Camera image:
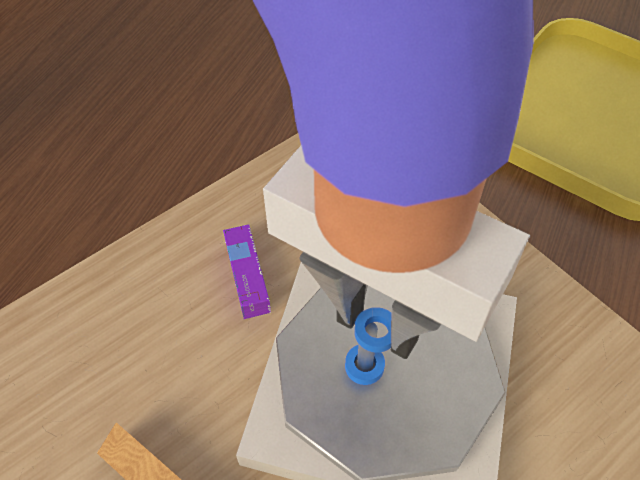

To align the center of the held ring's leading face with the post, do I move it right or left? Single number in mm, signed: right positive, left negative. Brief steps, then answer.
Bottom at x=376, y=332, post at x=368, y=328
Gap along the axis ≈ 0.2 mm
Pushed straight on, it lands at x=376, y=332
Its miss has a component of 7.7 px right
Scale that way ≈ 2.0 px/mm
Offset = 7.7 / 2.0 = 3.8 mm
Answer: -3.8

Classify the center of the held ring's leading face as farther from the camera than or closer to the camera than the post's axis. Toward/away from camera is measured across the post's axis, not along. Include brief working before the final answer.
Bottom at x=376, y=332, post at x=368, y=328
Gap along the axis ≈ 0.2 mm
Pushed straight on, it lands at x=376, y=332
Its miss has a component of 3.1 px closer to the camera
Scale that way ≈ 1.78 px/mm
Offset = 3.1 / 1.78 = 1.7 mm
Answer: closer
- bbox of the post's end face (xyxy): [360, 321, 377, 336]
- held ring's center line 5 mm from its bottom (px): x=376, y=328
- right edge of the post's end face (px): x=377, y=330
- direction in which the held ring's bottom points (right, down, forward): [0.01, 0.58, 0.82]
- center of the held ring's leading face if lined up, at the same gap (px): x=368, y=328
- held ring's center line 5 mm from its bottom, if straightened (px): x=376, y=328
